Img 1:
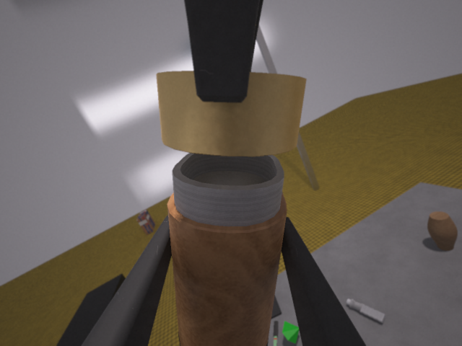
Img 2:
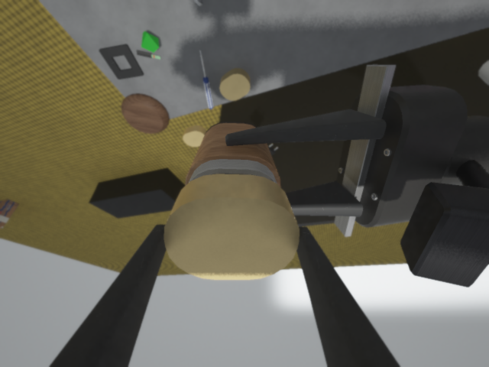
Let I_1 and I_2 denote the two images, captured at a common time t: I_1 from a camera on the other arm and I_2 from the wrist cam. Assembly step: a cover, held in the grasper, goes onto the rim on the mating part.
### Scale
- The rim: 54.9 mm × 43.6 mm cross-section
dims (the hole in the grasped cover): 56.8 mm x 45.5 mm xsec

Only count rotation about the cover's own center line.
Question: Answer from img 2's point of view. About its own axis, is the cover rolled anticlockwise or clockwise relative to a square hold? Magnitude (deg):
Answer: 0°

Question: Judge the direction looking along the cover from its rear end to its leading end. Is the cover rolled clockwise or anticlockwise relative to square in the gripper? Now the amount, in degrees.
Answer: 0°
